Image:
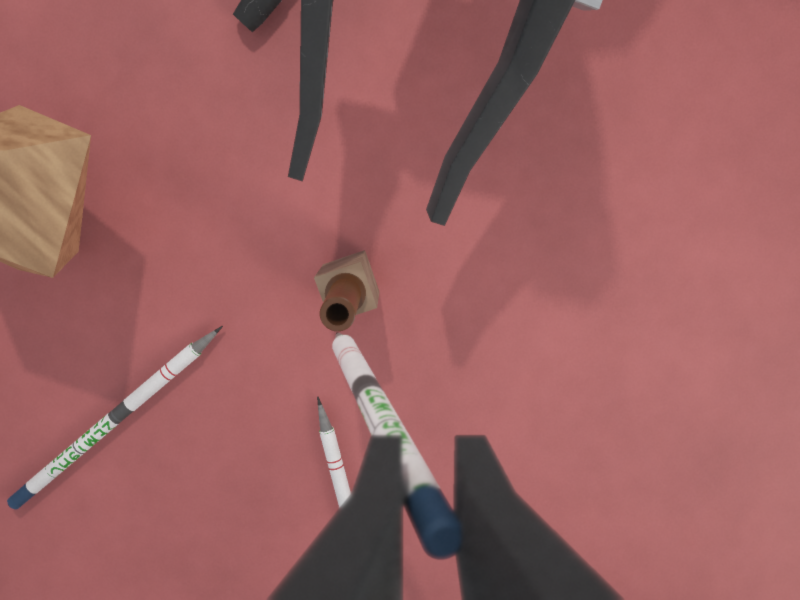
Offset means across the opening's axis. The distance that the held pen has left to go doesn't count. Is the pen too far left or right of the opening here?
right
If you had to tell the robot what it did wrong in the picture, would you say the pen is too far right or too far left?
I'd say it's too far right.
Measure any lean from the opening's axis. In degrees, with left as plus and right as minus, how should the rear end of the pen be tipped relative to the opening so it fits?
+12°
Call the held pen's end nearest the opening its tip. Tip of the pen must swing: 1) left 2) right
2
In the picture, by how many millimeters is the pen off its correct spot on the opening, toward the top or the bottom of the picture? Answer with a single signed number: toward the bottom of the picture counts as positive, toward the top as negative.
+2 mm
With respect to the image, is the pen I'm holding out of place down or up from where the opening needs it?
down
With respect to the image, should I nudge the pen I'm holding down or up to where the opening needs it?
up
